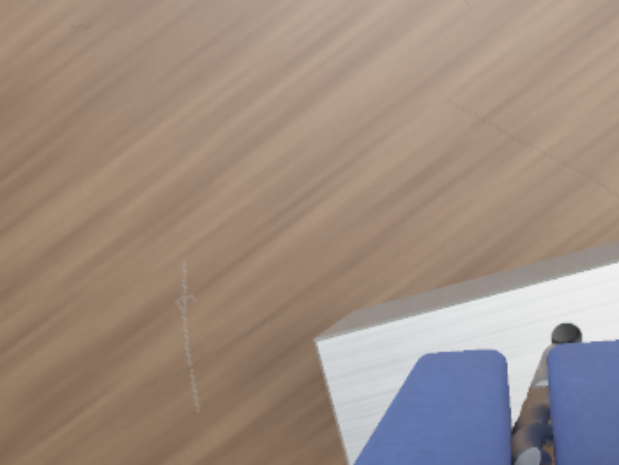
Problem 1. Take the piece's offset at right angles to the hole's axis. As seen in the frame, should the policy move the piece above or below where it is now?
Below

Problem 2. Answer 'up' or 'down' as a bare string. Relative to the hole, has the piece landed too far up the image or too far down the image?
up

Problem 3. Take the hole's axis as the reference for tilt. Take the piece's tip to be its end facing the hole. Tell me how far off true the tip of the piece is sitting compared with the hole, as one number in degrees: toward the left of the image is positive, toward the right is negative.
-4°

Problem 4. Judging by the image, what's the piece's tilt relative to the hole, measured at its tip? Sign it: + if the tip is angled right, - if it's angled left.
4°

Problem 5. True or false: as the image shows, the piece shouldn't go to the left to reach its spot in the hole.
True

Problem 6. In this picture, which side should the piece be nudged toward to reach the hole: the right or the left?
It should be nudged toward the right.

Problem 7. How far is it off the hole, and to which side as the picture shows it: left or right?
2.2 mm to the left
